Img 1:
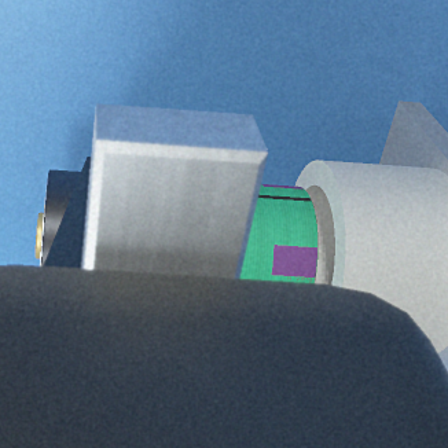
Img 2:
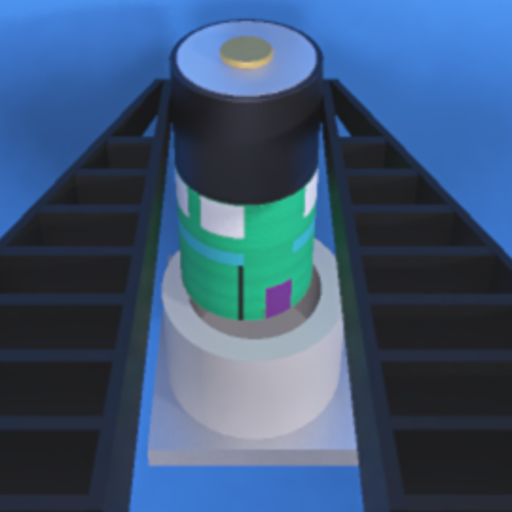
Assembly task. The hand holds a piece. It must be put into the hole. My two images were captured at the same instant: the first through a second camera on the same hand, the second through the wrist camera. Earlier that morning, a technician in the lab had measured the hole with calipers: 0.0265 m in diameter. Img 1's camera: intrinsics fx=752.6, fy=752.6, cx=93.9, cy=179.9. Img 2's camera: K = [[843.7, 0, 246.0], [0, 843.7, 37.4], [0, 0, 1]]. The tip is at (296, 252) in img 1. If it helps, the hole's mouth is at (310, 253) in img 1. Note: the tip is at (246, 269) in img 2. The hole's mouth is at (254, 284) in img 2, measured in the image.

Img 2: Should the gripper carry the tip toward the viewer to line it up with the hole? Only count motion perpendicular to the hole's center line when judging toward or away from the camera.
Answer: Yes

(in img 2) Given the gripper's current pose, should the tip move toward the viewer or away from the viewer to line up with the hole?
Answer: Toward

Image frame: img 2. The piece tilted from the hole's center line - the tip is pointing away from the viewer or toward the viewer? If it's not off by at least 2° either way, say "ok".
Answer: ok

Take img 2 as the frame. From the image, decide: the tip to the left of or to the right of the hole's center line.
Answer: Left

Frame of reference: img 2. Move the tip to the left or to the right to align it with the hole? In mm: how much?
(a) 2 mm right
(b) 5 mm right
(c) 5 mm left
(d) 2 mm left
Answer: a
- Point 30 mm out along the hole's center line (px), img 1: (156, 243)
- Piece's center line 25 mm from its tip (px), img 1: (171, 244)
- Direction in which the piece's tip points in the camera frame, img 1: [1.00, 0.07, 0.04]
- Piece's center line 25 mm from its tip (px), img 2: (246, 171)
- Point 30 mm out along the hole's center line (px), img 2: (254, 165)
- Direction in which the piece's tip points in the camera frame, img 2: [0.00, 0.86, 0.51]
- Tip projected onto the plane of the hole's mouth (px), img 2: (246, 276)
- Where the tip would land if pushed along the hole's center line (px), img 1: (305, 253)
